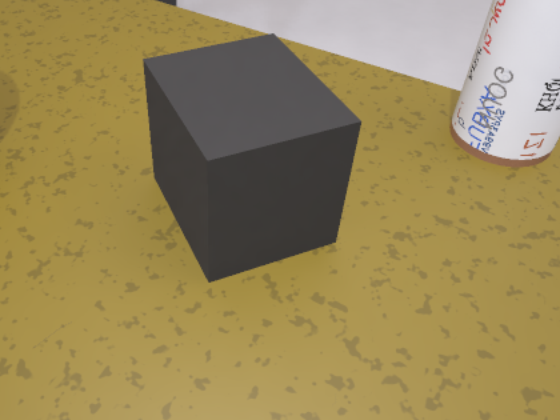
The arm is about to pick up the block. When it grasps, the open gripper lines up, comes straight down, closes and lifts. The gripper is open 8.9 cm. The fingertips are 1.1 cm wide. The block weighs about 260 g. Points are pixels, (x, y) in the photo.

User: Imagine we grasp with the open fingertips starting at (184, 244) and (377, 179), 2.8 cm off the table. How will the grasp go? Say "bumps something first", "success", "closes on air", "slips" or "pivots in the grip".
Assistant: success
